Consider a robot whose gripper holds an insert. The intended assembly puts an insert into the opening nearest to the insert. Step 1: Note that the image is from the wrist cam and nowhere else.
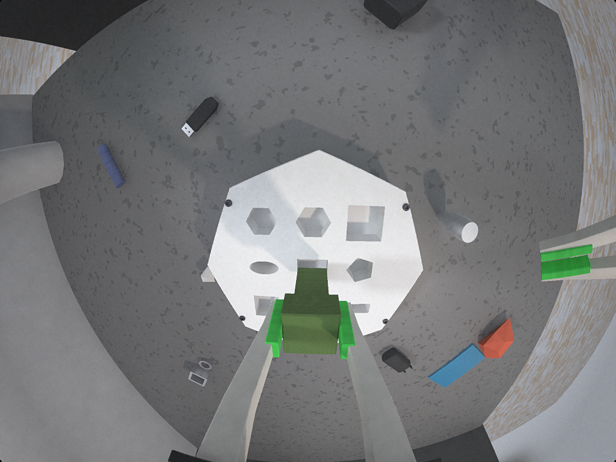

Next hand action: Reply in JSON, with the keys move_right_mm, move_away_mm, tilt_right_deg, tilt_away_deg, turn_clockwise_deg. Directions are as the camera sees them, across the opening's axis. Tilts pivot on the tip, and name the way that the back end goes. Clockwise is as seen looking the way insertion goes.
{"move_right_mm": 0.0, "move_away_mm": -0.7, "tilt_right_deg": 0, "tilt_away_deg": 0, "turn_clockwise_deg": 0}
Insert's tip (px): [312, 276]
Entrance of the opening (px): [312, 269]
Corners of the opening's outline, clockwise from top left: [297, 259], [327, 259], [326, 279], [297, 278]
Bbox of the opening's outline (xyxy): [297, 259, 327, 279]
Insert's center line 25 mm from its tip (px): [311, 292]
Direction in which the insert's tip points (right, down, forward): [0.03, -0.32, 0.95]
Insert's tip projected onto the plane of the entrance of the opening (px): [312, 270]
